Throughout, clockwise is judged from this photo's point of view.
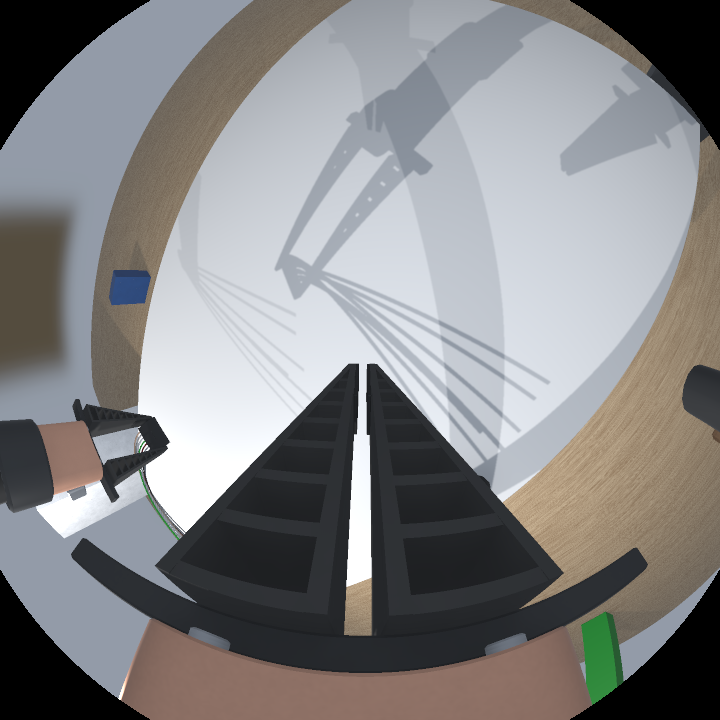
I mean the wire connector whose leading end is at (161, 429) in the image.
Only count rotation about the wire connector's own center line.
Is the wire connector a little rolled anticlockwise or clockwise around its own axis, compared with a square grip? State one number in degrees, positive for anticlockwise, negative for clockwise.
9
